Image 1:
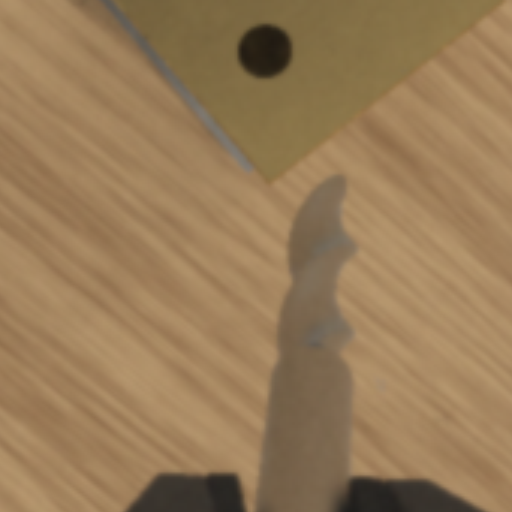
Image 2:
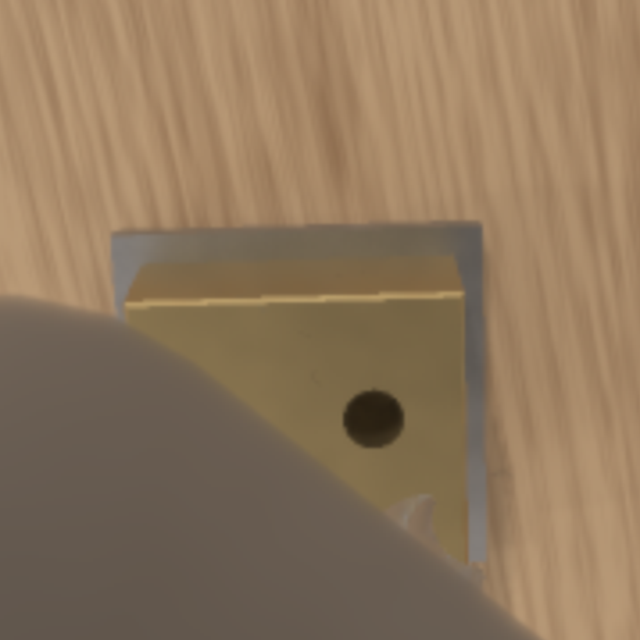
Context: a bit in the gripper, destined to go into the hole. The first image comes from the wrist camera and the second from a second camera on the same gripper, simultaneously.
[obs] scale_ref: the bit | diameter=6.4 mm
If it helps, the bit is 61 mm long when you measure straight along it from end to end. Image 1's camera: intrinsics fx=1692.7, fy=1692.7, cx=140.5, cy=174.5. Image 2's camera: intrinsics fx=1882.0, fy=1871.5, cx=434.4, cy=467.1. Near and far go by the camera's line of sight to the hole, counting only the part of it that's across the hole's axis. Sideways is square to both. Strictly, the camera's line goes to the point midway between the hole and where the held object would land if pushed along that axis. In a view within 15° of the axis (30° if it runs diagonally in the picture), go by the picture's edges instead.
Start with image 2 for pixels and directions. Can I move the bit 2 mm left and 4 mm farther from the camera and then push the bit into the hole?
No. Swing the bit's tail end 11° left and 3° closer to the camera, pivoting on its leading end. Then make that move, and slide it straight in.
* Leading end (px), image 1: (326, 201)
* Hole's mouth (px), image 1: (265, 51)
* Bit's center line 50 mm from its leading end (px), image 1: (302, 498)
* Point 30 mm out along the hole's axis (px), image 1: (299, 123)
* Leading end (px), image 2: (402, 516)
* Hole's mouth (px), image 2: (373, 419)
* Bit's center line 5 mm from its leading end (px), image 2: (416, 538)
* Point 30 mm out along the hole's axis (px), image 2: (379, 512)
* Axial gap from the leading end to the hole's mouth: 42 mm
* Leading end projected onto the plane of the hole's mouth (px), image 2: (389, 384)
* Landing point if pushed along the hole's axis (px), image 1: (272, 85)
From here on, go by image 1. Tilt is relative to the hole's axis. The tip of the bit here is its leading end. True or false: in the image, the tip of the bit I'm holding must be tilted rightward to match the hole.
False
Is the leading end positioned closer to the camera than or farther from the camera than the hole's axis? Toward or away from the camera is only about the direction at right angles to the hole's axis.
Farther
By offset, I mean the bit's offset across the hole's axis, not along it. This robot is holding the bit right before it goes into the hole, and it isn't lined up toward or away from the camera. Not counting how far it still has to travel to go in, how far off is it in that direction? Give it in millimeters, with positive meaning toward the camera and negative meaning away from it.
-4 mm
